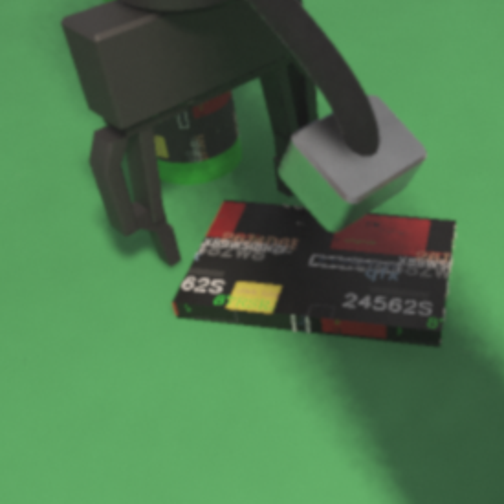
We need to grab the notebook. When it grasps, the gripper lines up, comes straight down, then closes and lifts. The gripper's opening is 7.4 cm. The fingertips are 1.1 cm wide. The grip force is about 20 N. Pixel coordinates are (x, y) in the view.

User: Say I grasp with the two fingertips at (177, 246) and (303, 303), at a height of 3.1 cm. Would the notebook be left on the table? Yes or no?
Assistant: Yes
